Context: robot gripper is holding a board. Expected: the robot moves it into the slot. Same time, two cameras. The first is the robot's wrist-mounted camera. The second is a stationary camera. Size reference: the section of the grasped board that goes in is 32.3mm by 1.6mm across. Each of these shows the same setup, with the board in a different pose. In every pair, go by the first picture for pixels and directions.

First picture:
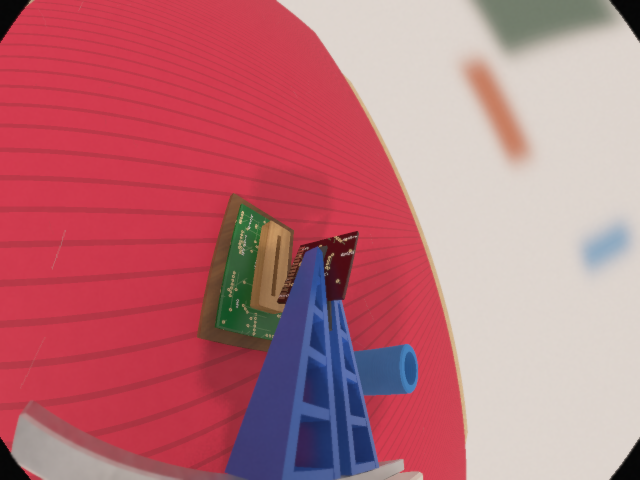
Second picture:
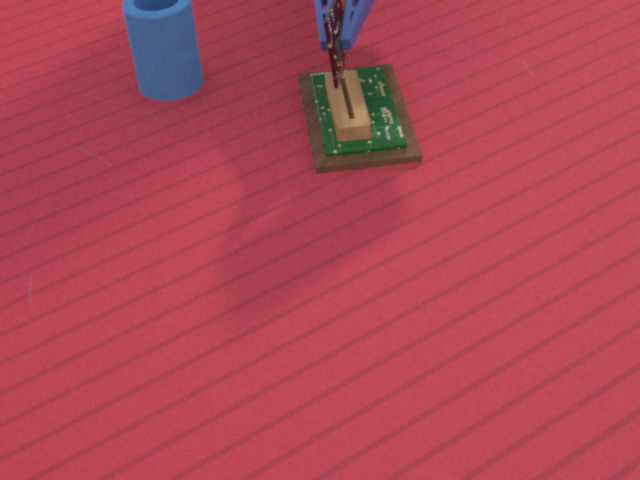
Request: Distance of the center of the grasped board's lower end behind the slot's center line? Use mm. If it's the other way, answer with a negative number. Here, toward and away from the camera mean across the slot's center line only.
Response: -3.5
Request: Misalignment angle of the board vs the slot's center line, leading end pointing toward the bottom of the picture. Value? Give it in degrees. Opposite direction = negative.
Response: -8.4
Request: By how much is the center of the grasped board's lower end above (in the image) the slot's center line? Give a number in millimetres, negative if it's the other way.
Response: -6.1
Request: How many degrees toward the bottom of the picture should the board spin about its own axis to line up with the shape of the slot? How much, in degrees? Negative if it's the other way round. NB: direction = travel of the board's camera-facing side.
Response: 16.8
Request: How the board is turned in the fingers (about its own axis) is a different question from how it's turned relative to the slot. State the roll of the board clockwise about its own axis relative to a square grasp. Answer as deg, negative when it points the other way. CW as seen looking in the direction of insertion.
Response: 0.0
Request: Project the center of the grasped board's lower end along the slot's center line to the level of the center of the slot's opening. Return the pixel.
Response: (276, 277)

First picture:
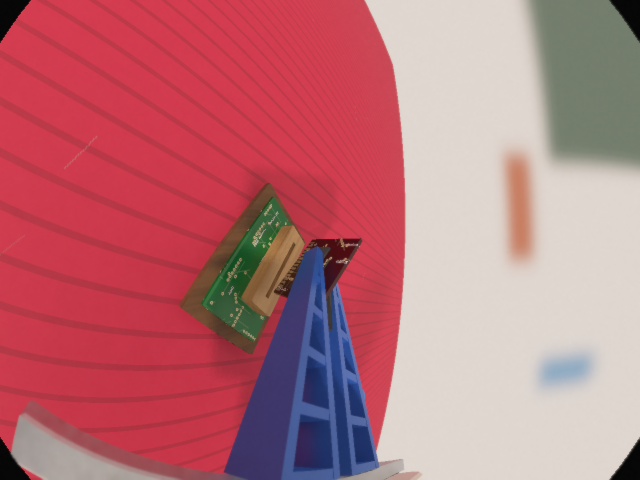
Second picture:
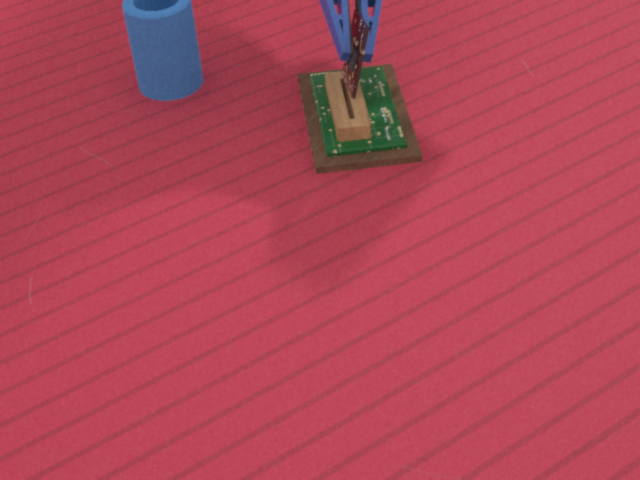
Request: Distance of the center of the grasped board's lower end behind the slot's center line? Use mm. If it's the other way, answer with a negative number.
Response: 0.9
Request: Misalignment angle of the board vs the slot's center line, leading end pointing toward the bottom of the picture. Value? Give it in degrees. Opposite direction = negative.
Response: -3.0
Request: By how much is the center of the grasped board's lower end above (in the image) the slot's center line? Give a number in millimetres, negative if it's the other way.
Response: 1.9
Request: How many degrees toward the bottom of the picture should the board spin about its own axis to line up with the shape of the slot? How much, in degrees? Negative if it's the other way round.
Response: 0.9
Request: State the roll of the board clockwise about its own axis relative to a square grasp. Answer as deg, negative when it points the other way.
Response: 1.3
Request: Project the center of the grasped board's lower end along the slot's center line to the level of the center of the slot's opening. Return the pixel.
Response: (282, 264)

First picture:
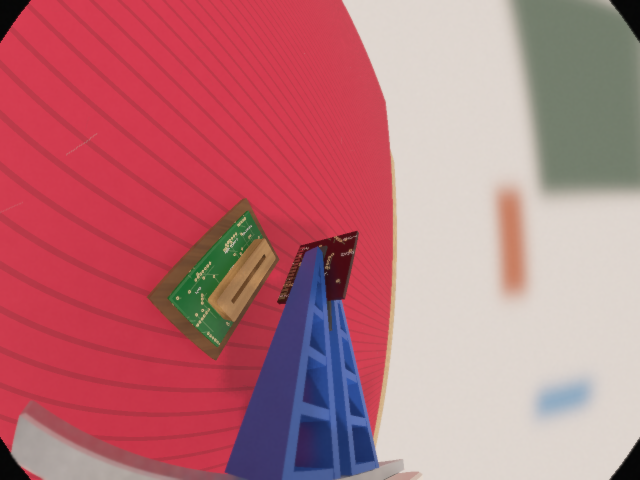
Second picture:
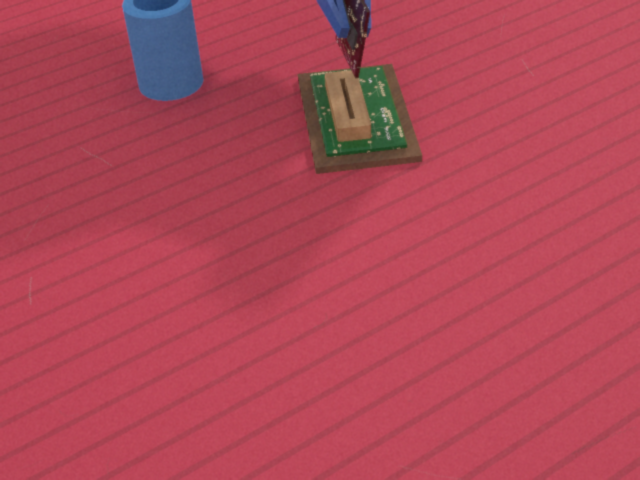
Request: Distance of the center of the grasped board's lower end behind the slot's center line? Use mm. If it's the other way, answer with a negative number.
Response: 2.5
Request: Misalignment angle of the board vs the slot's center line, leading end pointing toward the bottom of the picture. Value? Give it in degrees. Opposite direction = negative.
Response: 7.6
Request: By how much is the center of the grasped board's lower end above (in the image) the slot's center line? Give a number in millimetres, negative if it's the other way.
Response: 2.7
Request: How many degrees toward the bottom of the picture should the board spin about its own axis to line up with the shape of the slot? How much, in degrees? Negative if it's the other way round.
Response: -7.6
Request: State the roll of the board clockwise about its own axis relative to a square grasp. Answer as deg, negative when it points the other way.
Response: 0.0
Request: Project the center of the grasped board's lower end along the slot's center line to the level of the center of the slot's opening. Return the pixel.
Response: (253, 272)

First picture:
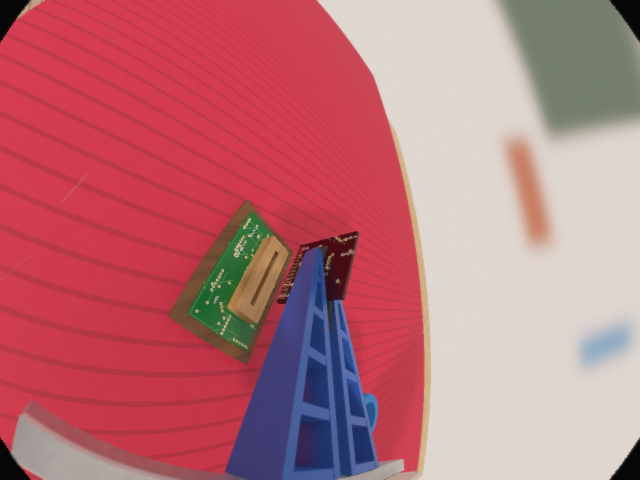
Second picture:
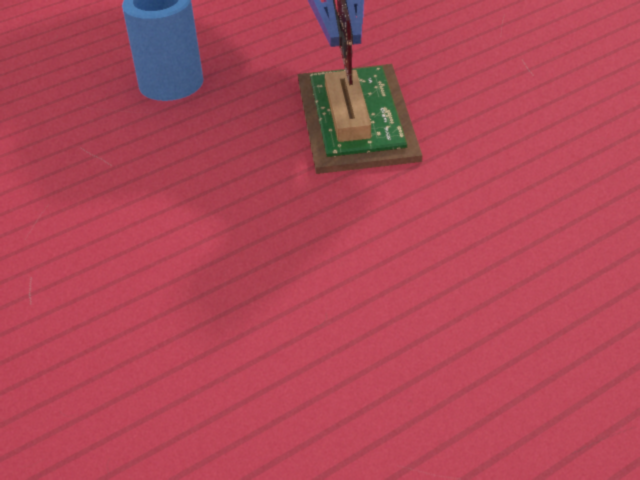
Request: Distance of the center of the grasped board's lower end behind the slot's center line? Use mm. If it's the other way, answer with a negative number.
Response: 0.0
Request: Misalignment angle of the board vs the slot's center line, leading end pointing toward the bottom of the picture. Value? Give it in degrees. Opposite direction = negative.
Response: 0.0
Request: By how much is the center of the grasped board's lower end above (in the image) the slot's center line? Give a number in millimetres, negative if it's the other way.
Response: 0.0
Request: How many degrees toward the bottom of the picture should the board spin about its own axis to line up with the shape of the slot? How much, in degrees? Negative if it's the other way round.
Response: 0.0
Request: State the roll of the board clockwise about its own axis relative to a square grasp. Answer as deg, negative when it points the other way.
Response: 0.0
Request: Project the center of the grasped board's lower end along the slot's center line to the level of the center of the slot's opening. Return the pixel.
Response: (265, 276)

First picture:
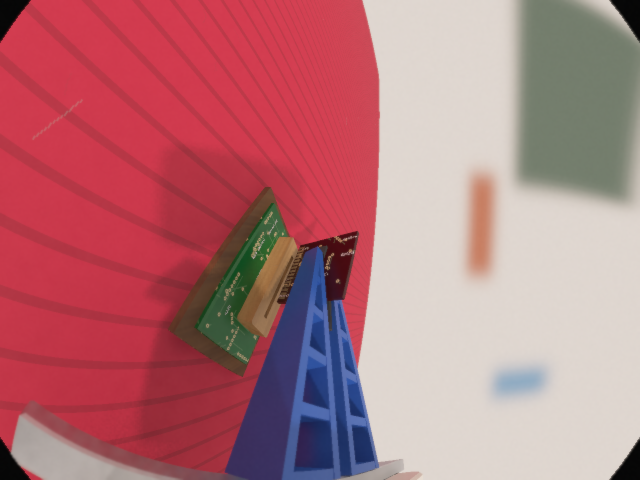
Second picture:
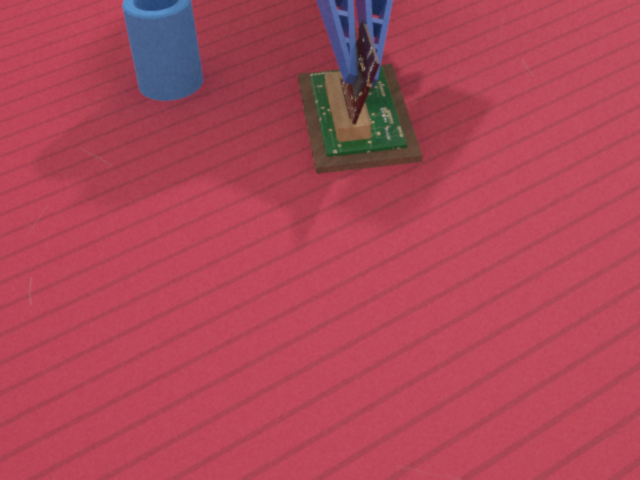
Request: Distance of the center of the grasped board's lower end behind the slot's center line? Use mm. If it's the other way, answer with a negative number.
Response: 4.6
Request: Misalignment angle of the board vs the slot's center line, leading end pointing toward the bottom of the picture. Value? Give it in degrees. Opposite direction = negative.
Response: 11.5
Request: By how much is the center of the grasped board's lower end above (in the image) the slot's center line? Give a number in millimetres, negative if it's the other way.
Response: 6.0
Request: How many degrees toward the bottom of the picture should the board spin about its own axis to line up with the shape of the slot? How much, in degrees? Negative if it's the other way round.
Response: -0.9
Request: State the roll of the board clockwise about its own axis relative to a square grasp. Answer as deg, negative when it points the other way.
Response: 0.0
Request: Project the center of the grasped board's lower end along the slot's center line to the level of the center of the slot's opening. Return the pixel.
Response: (286, 272)
